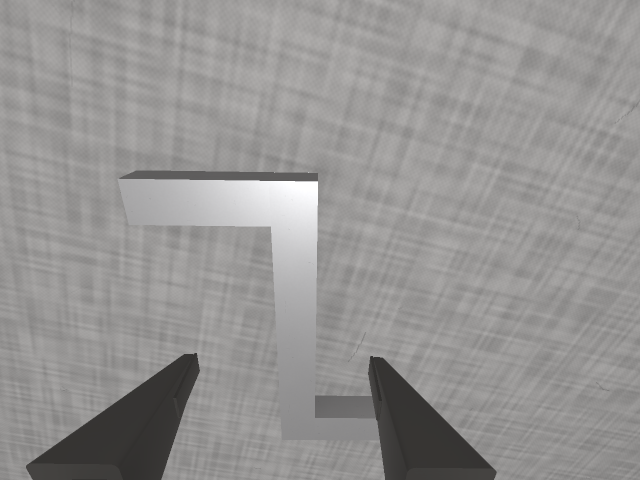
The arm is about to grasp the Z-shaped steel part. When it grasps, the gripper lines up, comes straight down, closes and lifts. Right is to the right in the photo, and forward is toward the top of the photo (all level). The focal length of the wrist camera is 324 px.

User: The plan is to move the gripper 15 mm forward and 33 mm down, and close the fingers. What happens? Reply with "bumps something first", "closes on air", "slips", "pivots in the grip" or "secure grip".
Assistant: secure grip
